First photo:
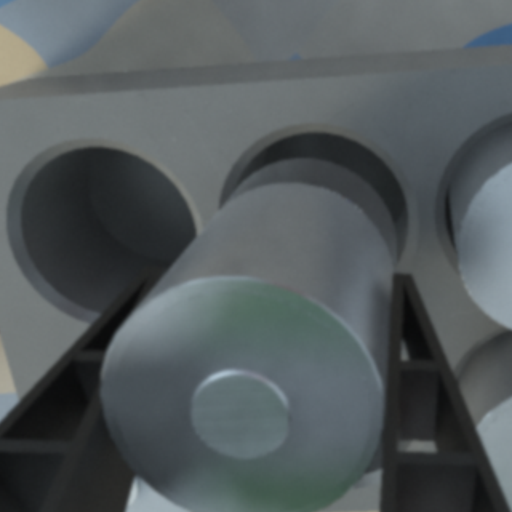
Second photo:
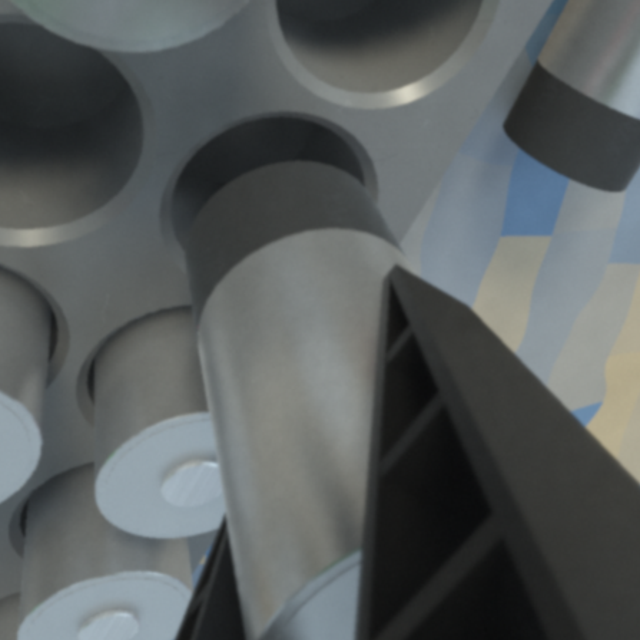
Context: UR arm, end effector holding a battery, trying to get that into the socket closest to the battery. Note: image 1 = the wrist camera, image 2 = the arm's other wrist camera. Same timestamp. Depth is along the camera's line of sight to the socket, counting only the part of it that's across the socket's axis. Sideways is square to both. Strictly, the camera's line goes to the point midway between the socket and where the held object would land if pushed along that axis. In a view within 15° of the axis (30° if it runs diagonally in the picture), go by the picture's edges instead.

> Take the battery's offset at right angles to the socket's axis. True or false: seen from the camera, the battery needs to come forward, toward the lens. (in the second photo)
False
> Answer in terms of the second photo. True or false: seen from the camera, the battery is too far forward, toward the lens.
True
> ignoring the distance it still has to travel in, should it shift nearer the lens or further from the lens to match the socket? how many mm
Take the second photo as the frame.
further from the lens, 0.9 mm
